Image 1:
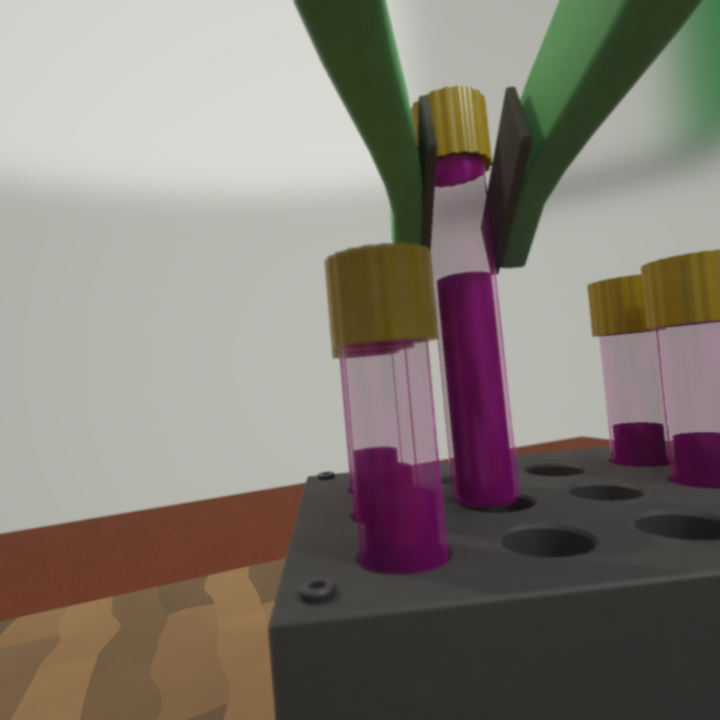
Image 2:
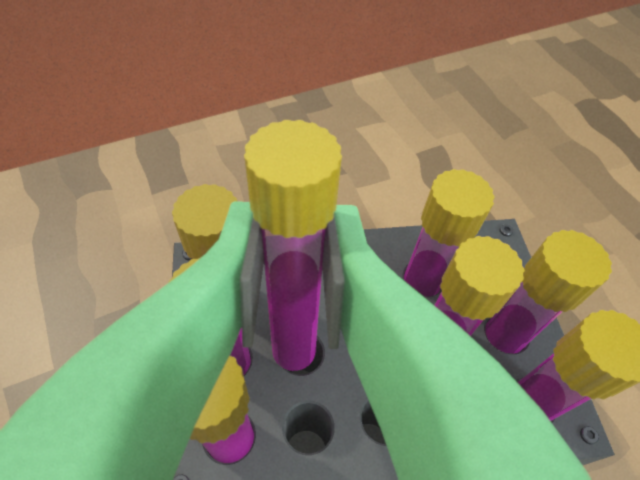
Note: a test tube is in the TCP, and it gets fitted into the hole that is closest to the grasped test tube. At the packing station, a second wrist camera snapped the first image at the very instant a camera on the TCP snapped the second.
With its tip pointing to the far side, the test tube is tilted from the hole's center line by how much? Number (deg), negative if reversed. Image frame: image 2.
-3
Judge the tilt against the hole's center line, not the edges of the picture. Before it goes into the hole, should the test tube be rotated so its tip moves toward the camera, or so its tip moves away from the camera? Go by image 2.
It should be rotated so its tip moves away from the camera.
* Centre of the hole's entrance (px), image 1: (497, 501)
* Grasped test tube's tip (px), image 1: (486, 500)
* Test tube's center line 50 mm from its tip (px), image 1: (460, 247)
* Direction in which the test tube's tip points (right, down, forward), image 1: [0.08, 0.99, -0.08]
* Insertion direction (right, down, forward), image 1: [0.09, 1.00, -0.03]
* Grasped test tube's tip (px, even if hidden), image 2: (293, 351)
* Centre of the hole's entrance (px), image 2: (301, 352)
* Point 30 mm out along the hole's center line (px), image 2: (302, 307)
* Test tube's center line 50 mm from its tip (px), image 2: (293, 253)
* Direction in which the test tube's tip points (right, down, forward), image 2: [-0.04, 0.59, 0.81]
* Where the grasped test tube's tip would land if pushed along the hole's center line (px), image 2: (293, 351)
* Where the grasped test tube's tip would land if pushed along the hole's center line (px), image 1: (486, 502)
